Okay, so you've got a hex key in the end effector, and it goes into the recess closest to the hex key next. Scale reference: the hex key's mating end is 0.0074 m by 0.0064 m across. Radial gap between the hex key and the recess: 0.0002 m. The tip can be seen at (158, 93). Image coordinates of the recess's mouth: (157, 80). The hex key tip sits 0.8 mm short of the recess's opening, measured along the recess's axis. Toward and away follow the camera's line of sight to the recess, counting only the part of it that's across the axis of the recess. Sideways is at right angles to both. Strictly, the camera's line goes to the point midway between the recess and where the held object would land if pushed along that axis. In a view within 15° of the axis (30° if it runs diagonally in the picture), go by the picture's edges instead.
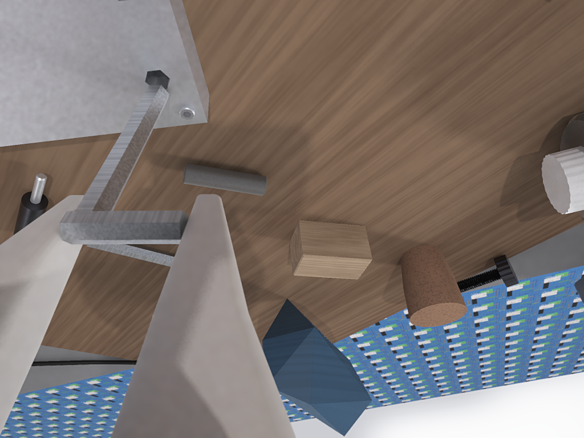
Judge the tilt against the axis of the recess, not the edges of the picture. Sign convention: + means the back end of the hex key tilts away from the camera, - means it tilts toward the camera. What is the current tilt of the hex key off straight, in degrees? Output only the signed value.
-7
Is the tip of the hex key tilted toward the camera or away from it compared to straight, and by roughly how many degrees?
Away from the camera, 7°
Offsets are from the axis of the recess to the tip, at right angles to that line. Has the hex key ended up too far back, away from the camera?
Yes
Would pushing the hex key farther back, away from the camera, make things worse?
Yes
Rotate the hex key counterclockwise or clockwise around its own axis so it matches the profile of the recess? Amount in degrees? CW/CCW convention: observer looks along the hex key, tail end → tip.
counterclockwise, 3°
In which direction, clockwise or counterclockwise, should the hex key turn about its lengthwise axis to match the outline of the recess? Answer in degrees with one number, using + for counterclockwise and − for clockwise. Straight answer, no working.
3
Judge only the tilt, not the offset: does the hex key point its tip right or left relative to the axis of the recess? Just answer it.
right
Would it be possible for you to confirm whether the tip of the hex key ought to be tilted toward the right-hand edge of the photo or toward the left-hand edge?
It ought to be tilted toward the left-hand edge.
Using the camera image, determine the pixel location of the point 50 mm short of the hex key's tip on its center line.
(104, 193)
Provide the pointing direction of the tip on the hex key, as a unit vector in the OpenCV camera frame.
[0.03, -0.69, 0.73]
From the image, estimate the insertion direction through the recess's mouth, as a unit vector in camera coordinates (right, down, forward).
[-0.07, -0.80, 0.60]
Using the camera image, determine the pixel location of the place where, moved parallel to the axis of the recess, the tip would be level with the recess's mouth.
(158, 92)
